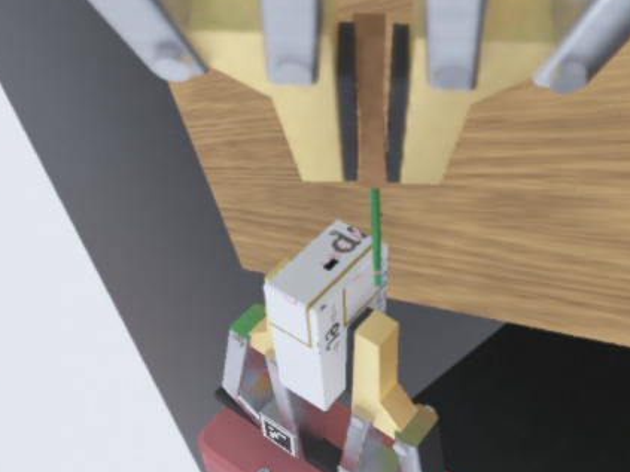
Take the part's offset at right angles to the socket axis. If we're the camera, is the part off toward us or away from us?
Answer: toward us

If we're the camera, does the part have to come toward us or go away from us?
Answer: away from us

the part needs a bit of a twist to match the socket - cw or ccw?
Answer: cw

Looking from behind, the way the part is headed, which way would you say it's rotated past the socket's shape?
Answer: Counterclockwise.

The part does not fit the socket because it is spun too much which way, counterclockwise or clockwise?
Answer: counterclockwise

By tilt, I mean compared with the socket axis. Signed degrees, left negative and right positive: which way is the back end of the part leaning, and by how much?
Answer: -2°

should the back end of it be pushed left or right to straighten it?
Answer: right

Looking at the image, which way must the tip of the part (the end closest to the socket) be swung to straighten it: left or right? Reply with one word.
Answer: left

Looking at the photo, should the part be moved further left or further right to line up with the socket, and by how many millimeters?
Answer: Further left, 11 mm

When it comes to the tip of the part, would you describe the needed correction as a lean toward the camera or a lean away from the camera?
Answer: Toward

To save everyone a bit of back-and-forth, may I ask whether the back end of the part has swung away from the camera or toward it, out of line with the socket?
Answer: Toward

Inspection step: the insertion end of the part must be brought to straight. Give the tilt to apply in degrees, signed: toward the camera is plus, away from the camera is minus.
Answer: 6°
